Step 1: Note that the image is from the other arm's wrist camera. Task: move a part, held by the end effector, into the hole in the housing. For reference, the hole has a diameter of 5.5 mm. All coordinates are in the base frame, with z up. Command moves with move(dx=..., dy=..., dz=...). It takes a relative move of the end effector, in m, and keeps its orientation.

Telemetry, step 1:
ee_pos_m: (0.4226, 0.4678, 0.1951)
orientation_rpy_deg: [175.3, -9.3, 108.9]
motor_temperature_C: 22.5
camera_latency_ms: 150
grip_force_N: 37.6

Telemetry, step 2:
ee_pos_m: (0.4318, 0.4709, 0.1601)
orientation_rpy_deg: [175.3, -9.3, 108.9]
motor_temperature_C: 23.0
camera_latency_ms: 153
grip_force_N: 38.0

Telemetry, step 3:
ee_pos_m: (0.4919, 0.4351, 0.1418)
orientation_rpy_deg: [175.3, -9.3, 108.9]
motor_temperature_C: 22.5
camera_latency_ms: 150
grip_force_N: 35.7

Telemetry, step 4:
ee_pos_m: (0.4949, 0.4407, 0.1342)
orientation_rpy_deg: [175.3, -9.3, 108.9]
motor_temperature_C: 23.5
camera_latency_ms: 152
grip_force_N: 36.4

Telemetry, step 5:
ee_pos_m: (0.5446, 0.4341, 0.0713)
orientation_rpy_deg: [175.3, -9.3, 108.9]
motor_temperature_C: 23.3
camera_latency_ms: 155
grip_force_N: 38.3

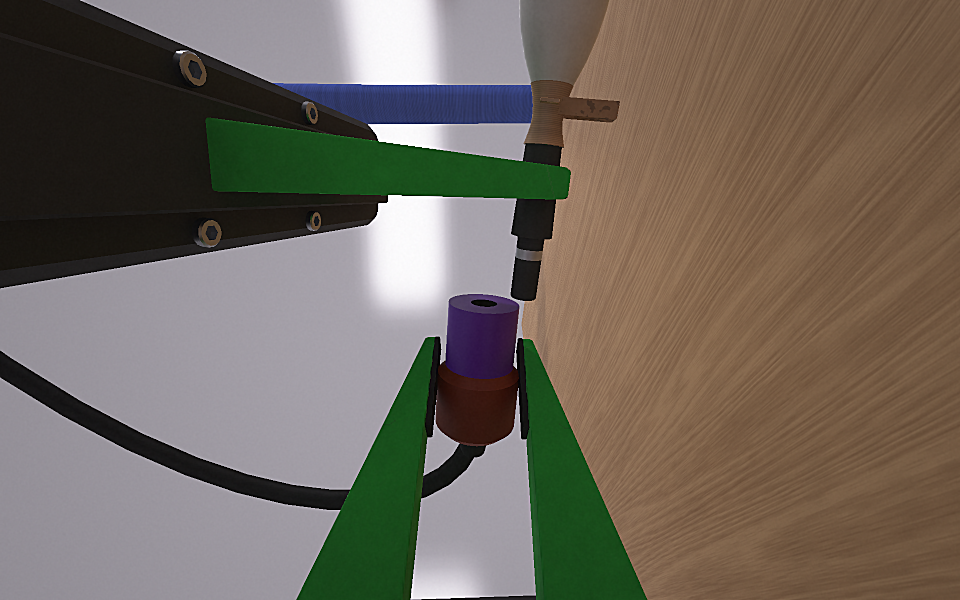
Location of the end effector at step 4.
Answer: (0.4949, 0.4407, 0.1342)
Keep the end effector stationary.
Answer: move(dx=0.0000, dy=0.0000, dz=0.0000)
